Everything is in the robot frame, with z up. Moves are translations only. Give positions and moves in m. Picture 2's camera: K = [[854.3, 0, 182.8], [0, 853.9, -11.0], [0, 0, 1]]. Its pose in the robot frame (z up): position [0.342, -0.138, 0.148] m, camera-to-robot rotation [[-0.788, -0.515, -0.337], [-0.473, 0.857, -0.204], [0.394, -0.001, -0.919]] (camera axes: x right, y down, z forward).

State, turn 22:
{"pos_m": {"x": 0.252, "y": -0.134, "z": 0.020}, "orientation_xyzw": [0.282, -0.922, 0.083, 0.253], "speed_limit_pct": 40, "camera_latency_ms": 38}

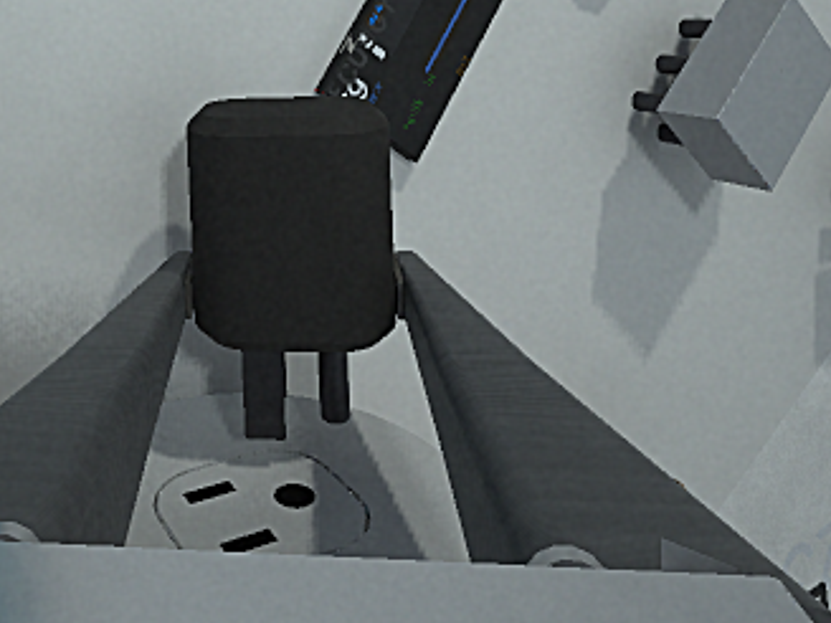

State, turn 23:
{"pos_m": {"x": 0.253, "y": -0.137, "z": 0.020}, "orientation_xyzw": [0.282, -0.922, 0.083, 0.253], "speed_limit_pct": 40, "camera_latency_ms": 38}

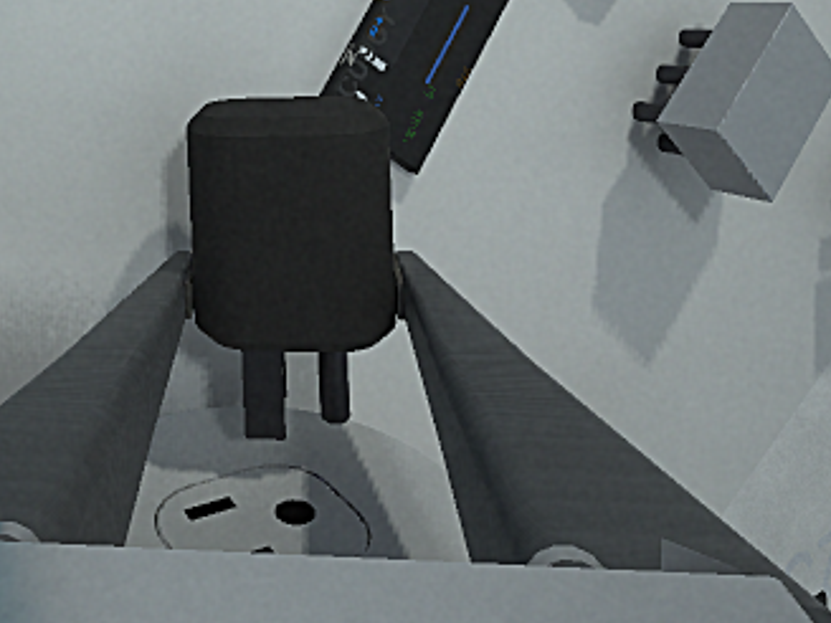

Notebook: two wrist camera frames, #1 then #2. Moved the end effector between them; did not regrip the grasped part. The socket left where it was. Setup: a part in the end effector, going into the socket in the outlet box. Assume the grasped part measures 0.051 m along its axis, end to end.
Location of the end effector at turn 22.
{"x": 0.252, "y": -0.134, "z": 0.020}
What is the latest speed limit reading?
40%
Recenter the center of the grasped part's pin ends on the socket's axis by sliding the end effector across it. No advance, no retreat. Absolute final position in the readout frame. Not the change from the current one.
{"x": 0.264, "y": -0.130, "z": 0.030}
